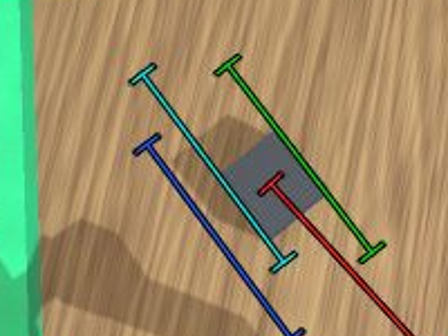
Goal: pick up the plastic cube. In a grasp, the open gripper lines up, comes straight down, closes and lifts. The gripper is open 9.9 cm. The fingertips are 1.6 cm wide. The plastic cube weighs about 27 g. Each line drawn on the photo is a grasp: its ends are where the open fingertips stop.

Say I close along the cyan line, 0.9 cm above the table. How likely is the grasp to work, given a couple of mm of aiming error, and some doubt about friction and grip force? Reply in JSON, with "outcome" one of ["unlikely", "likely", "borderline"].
{"outcome": "unlikely"}
